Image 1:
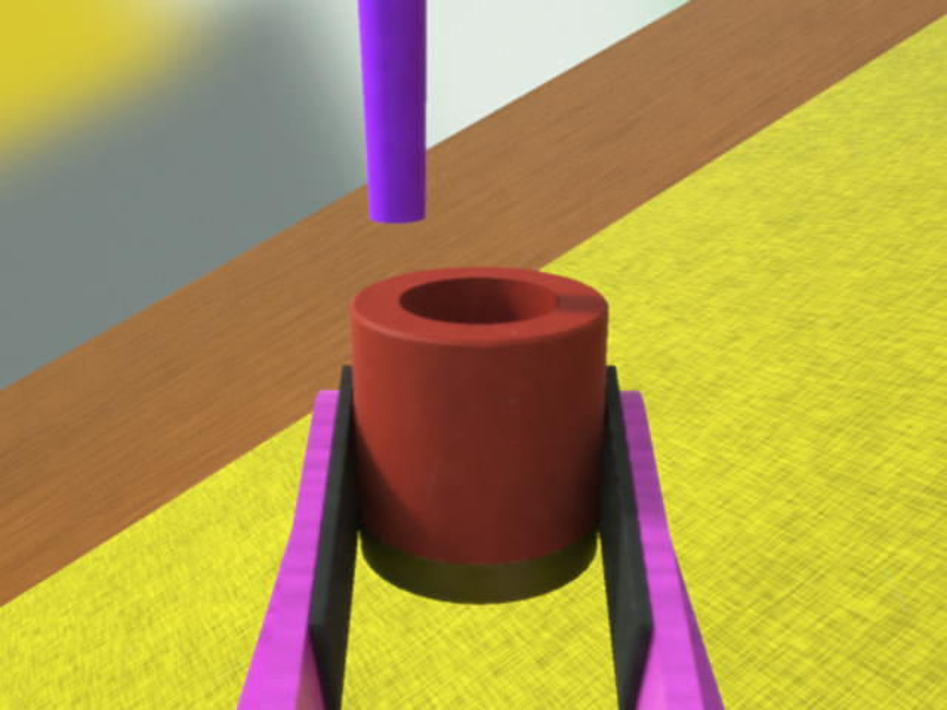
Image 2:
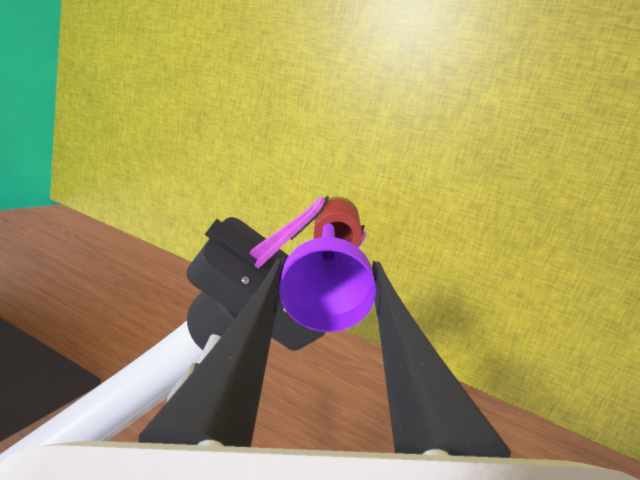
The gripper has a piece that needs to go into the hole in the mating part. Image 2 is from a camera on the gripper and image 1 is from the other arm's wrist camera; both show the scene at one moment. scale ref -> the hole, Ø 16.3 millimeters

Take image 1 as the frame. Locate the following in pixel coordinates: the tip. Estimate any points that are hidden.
(397, 217)
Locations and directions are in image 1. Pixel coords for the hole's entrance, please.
(479, 299)
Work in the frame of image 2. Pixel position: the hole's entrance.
(337, 235)
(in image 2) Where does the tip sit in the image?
(328, 228)
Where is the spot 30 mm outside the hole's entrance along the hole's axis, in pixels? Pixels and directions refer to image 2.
(338, 260)
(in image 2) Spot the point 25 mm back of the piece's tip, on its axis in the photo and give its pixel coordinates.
(328, 249)
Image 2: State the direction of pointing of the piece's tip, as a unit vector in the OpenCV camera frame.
[0.03, -0.40, 0.92]
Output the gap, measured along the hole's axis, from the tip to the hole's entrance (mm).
8 mm
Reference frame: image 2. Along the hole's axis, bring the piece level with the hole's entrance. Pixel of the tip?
(328, 223)
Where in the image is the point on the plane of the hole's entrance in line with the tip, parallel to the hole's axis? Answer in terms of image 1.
(399, 292)
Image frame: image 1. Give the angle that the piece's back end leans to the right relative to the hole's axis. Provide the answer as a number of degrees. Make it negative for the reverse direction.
0
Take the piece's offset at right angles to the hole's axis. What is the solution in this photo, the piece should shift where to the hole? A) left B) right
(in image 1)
B
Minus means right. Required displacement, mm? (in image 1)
-8 mm
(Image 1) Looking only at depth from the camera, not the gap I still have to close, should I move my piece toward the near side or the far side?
Toward the near side.
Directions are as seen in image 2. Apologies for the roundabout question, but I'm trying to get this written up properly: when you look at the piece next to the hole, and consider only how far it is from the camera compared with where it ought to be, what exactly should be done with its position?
Move it farther from the camera
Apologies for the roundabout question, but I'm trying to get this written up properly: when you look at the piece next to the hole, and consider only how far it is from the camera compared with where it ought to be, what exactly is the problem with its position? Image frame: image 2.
It's too close to the camera
